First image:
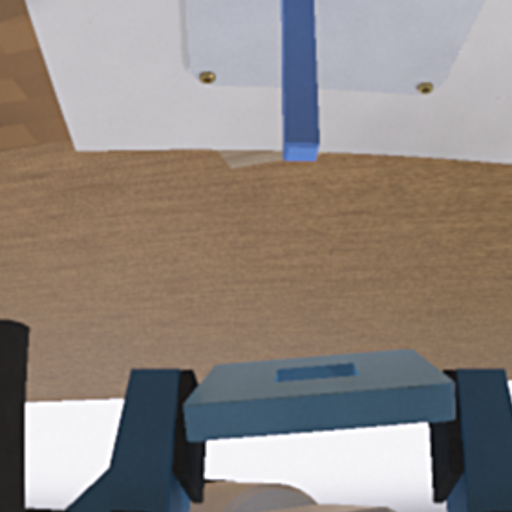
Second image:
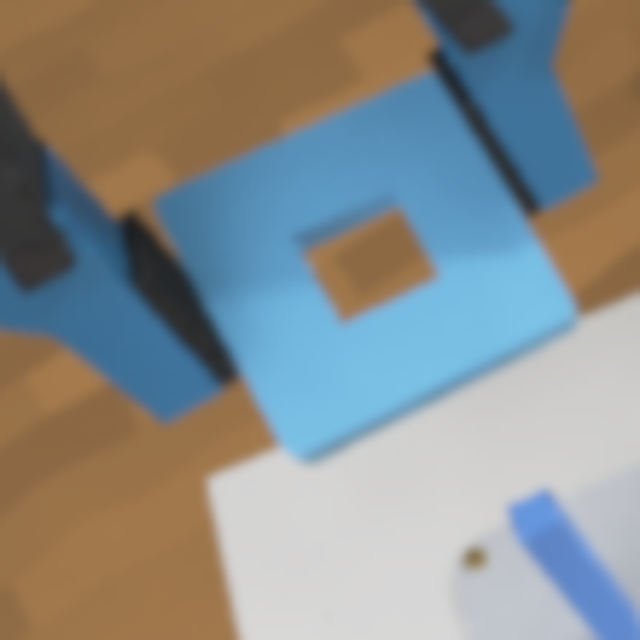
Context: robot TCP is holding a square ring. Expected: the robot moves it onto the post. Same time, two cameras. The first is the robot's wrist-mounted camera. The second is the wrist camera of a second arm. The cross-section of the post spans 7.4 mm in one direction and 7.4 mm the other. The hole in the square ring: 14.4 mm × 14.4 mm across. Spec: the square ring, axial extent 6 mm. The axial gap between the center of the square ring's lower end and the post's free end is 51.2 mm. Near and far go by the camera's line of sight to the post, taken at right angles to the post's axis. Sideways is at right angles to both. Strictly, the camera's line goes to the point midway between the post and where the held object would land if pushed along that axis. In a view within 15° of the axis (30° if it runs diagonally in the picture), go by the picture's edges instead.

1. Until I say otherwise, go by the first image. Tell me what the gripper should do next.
Swing the square ring's back end 3° to the left and 21° toward the viewer, pivoting on its leading end. Turn it 7° clockwise, as seen from its back end. Shift the square ring 12.4 mm away from the viewer. Then push it straight on.
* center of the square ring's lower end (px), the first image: x=316, y=372
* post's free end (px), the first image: x=301, y=154
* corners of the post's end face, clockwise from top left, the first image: x=288, y=147, x=316, y=148, x=312, y=161, x=286, y=160
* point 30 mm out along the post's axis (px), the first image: x=304, y=283
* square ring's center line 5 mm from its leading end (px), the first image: x=318, y=399
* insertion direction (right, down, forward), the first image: [-0.03, -0.97, 0.22]
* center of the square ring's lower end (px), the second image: x=376, y=271
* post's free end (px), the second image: x=531, y=512
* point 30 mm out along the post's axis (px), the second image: x=458, y=418
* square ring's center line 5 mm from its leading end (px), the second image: x=367, y=259
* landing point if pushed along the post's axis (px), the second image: x=511, y=453
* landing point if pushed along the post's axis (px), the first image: x=308, y=124
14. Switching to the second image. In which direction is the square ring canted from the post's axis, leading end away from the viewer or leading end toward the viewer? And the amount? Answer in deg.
away, 22°
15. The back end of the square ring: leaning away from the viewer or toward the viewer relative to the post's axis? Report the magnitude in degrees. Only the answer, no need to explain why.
toward, 22°
